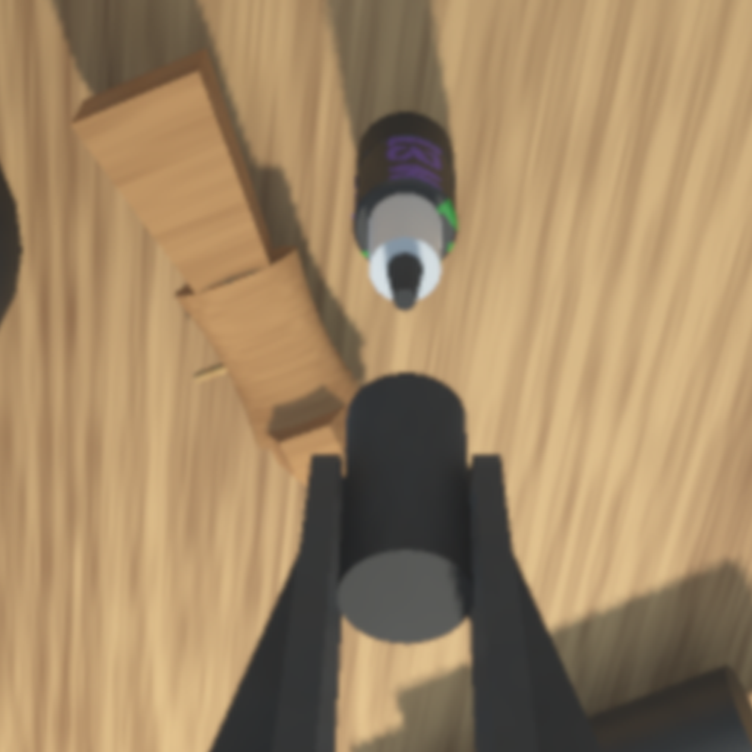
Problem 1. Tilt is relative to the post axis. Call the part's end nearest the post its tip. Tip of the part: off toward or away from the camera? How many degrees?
Toward, 9°
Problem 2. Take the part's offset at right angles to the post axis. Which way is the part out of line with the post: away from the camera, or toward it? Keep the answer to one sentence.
It is out of line away from the camera.
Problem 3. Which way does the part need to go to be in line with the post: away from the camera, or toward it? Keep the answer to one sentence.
It needs to go toward the camera.
